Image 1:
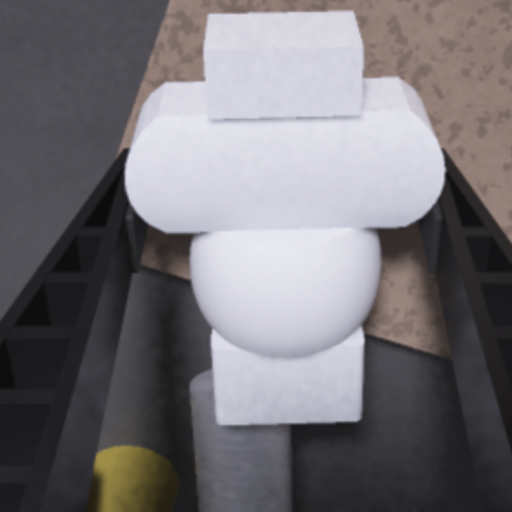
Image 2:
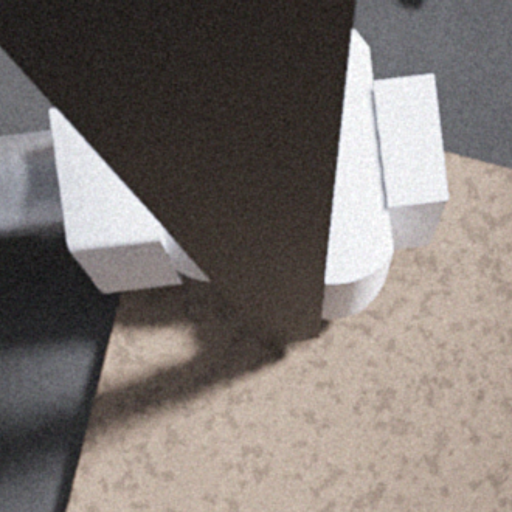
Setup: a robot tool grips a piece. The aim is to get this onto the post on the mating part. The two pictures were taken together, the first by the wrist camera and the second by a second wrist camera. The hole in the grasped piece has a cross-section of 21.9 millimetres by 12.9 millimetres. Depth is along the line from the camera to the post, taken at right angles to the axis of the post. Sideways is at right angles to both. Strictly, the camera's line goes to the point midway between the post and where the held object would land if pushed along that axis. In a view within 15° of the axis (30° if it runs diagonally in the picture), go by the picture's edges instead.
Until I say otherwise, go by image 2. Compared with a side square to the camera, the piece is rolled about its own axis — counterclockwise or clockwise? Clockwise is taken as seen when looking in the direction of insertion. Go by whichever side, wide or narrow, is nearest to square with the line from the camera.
clockwise
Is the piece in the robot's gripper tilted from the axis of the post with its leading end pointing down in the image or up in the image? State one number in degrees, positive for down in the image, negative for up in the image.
0
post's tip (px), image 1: (240, 384)
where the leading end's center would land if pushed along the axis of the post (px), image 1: (287, 399)
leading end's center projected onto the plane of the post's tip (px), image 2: (64, 210)
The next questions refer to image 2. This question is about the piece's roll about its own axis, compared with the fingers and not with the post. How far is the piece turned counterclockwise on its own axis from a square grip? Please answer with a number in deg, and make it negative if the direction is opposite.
2
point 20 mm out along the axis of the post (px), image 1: (236, 305)
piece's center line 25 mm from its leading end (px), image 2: (195, 194)
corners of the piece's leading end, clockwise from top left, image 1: (219, 357), (352, 354), (362, 422), (215, 426)
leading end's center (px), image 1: (287, 388)
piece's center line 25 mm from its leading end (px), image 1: (286, 285)
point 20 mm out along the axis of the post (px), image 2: (158, 169)
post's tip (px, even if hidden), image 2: (67, 180)
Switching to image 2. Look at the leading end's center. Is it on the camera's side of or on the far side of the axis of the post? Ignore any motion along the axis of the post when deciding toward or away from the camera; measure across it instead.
camera's side
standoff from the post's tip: 2.9 mm
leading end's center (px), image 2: (78, 209)
